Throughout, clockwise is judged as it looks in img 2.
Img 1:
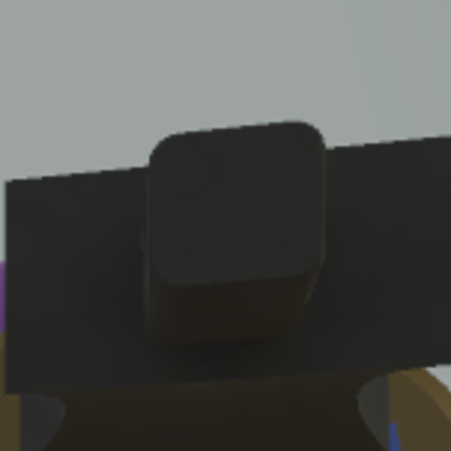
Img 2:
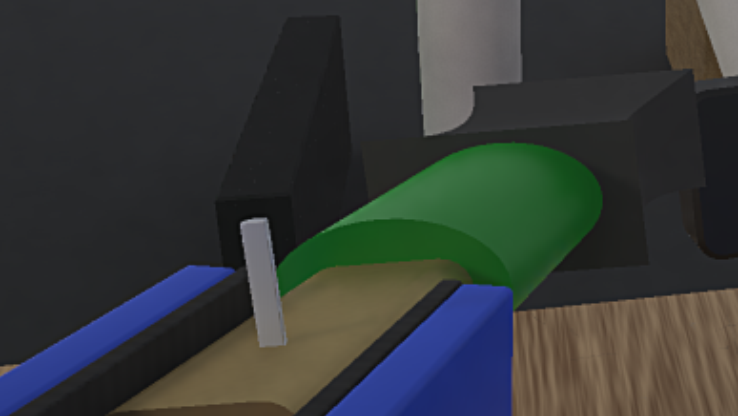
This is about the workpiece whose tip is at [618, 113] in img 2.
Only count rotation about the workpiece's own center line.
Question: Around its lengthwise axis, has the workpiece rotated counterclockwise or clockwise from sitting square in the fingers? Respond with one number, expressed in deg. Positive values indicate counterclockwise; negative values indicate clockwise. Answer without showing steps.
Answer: +8
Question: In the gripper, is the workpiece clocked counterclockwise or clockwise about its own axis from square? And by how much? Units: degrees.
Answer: Counterclockwise, 8°
